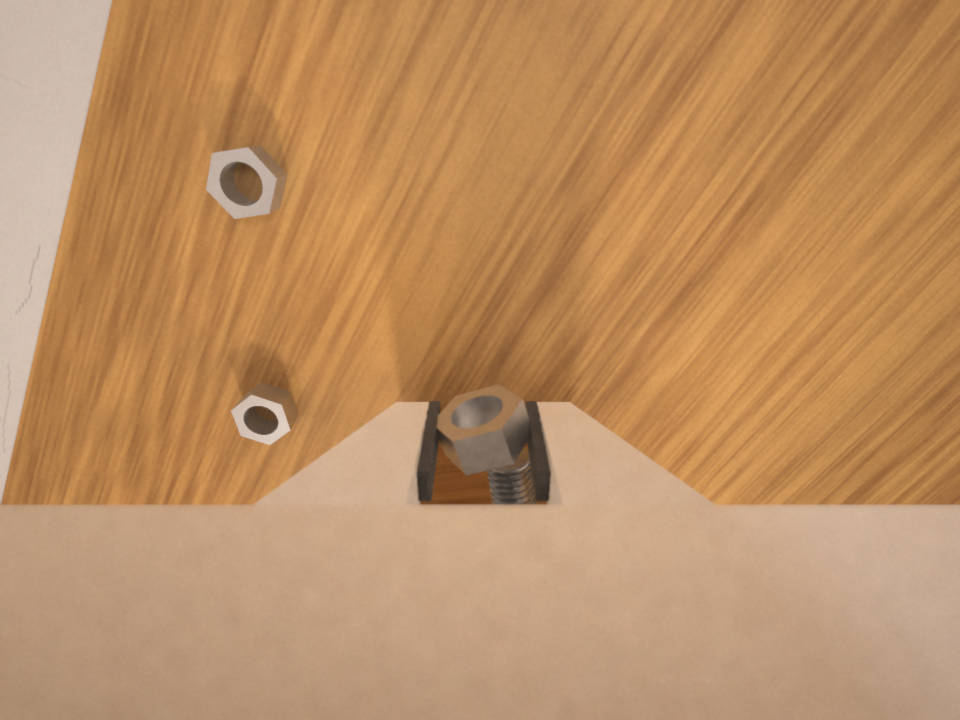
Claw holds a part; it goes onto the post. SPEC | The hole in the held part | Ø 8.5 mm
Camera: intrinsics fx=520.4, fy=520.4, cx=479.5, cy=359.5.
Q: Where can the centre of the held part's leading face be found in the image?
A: (489, 445)

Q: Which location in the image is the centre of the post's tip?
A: (508, 456)

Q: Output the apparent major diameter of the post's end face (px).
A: 46

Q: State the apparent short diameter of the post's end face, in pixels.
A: 28

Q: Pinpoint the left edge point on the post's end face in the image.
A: (485, 459)

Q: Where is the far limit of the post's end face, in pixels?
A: (506, 443)

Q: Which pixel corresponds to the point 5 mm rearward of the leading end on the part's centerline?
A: (480, 420)

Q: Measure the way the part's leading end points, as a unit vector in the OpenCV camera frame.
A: [0.29, 0.85, 0.44]

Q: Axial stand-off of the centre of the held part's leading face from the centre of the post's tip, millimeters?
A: 4 mm

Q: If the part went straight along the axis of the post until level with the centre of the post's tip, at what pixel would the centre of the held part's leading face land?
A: (492, 464)

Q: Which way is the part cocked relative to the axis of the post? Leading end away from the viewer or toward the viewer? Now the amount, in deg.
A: 1° away

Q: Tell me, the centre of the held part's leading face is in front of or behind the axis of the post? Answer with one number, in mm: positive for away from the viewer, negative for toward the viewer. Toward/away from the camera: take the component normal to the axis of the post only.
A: -2

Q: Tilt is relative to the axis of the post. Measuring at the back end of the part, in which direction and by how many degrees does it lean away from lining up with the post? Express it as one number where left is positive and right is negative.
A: +9°
